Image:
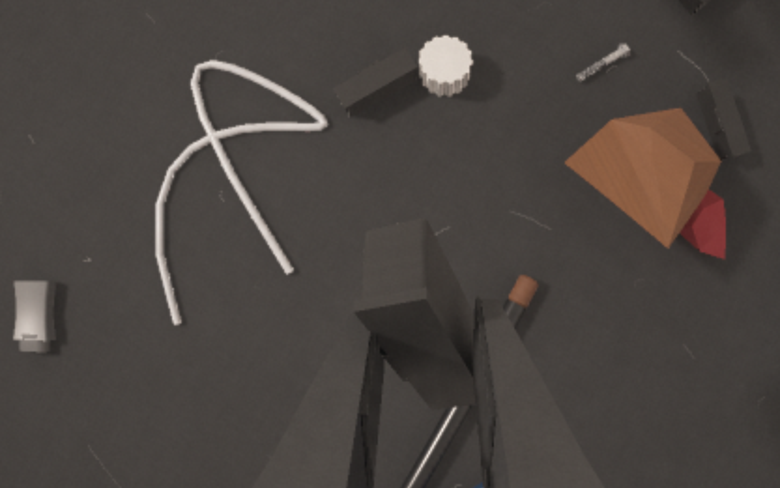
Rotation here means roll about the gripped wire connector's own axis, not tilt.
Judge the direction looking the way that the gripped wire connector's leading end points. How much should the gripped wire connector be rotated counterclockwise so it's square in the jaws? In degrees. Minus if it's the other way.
-18
